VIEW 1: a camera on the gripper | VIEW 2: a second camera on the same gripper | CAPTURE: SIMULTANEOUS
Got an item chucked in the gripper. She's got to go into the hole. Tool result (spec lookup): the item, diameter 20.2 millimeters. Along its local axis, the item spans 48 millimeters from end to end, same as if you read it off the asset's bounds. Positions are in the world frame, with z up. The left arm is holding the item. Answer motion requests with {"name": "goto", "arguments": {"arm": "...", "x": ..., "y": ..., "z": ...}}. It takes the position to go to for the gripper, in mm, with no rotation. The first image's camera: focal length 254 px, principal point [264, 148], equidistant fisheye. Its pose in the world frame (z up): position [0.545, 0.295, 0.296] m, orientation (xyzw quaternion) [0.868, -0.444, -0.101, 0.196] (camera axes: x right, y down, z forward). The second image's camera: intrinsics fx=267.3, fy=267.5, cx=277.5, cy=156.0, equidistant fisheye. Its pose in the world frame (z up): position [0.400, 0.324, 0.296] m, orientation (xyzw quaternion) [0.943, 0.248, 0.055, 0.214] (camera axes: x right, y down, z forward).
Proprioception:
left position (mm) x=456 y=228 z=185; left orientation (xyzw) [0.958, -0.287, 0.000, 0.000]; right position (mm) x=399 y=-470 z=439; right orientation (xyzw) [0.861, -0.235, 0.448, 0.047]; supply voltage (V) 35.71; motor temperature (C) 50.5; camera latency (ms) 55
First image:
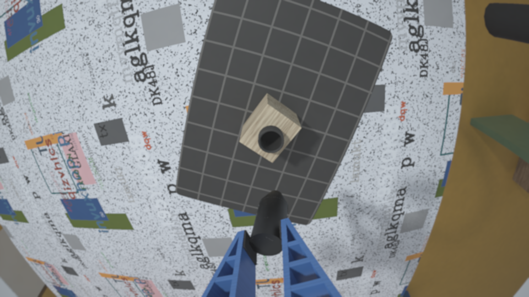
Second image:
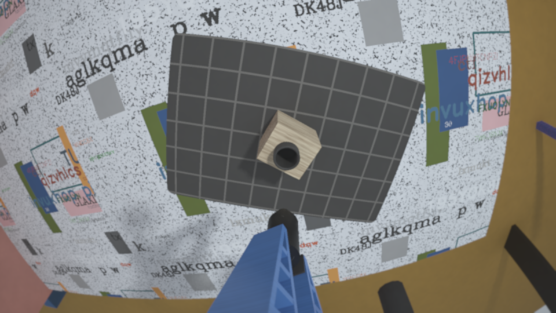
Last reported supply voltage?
35.71 V

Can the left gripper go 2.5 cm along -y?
{"name": "goto", "arguments": {"arm": "left", "x": 456, "y": 203, "z": 185}}
